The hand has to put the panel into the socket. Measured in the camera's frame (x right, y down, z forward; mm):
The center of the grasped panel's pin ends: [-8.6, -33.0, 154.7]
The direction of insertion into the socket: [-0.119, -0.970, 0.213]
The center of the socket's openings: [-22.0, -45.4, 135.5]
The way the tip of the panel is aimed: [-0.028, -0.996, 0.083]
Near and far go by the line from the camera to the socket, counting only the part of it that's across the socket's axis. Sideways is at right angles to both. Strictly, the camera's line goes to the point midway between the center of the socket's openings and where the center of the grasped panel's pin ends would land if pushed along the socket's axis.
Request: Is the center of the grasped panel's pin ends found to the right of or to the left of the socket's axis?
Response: Right
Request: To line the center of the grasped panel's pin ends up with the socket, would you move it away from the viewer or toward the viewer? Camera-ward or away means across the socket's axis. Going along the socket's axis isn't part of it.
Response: Toward
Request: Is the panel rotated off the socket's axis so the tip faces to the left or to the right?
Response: Right
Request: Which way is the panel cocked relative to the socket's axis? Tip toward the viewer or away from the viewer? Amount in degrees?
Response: Toward, 8°
